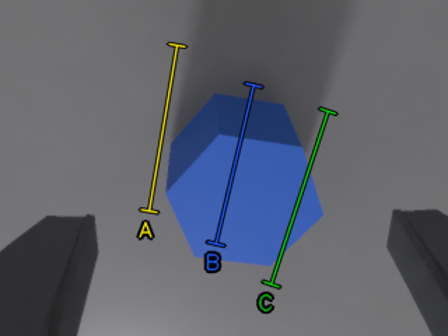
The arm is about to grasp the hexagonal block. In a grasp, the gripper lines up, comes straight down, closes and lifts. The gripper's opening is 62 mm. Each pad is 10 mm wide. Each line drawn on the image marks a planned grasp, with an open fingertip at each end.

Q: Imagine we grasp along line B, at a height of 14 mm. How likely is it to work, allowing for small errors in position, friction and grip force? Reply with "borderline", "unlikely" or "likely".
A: likely
